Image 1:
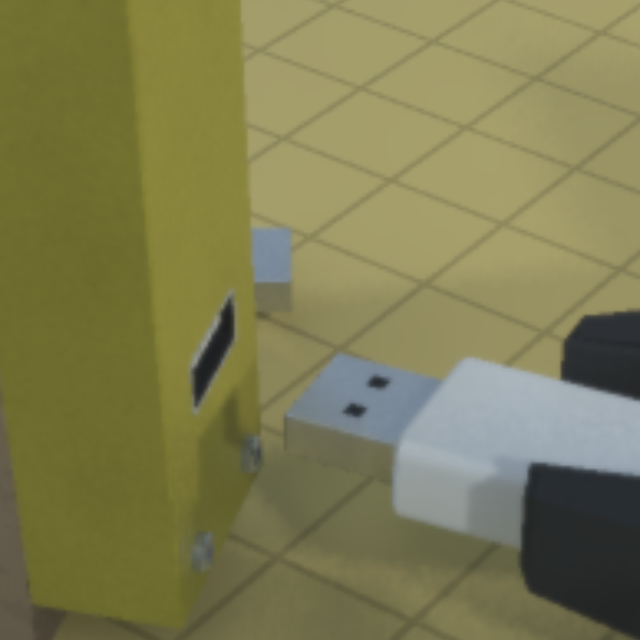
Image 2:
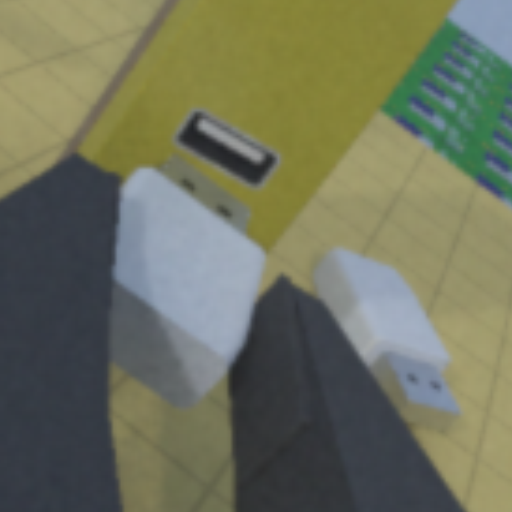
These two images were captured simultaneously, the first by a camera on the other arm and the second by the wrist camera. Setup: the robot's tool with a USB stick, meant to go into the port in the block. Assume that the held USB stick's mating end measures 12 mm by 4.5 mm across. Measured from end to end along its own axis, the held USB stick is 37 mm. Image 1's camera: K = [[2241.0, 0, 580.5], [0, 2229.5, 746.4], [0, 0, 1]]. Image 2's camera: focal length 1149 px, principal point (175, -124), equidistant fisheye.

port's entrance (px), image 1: (213, 350)
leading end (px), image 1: (310, 402)
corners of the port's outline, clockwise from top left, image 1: (232, 291), (234, 337), (194, 412), (191, 365)
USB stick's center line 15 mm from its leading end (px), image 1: (458, 441)
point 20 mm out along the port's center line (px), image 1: (421, 384)
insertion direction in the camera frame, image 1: [-0.98, -0.17, 0.09]
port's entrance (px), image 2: (227, 149)
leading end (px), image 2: (202, 193)
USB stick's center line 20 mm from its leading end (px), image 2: (173, 263)
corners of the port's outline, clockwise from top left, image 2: (196, 109), (279, 157), (256, 187), (174, 140)
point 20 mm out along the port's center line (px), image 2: (227, 225)
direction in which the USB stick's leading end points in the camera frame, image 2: [0.18, -0.12, 0.98]
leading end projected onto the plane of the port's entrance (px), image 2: (203, 158)
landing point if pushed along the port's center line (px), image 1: (209, 385)
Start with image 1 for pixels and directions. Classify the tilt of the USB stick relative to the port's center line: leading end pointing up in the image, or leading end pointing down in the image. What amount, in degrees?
5° up
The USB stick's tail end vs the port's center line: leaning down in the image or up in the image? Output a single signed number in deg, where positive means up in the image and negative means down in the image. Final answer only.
-5
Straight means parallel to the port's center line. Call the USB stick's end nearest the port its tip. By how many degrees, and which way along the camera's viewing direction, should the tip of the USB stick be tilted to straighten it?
8° toward the camera
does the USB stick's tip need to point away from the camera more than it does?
no
